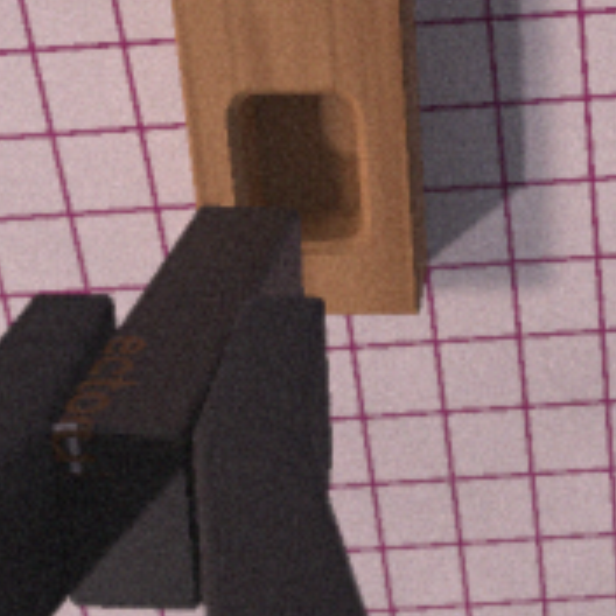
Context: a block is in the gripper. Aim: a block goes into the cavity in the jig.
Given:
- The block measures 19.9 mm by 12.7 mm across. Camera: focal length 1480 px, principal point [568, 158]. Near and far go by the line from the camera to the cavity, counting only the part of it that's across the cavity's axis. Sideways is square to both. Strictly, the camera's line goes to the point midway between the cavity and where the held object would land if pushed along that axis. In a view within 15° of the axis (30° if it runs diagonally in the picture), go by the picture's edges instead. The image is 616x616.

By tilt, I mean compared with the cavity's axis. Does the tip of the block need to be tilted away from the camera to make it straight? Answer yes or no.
no
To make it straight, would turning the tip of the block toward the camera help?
Yes
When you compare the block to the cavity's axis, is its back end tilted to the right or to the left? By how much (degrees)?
left, 3 deg
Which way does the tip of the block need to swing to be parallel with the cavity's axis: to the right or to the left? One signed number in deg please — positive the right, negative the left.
-3
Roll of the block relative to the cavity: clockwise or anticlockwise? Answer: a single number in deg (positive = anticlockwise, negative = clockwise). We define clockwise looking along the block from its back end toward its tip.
-2
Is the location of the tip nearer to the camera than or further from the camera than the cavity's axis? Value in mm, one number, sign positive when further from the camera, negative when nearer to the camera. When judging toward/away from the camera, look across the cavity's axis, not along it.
-2.7
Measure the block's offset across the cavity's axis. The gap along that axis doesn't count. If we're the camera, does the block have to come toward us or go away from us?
away from us
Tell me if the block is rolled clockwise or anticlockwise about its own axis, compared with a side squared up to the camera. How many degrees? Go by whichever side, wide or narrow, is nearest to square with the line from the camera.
anticlockwise, 28 deg
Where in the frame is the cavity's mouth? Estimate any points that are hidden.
[299, 173]
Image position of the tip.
[253, 278]
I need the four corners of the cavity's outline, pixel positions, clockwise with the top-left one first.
[234, 97], [352, 96], [362, 245], [249, 246]
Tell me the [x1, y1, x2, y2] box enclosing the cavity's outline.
[234, 96, 362, 246]
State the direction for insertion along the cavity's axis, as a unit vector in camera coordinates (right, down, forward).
[-0.01, -0.41, 0.91]
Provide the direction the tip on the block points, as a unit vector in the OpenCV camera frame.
[0.03, -0.35, 0.93]
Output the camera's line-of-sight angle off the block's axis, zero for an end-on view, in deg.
29 deg
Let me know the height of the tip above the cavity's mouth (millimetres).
37.7 mm
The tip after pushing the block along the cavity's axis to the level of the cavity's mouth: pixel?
[300, 155]
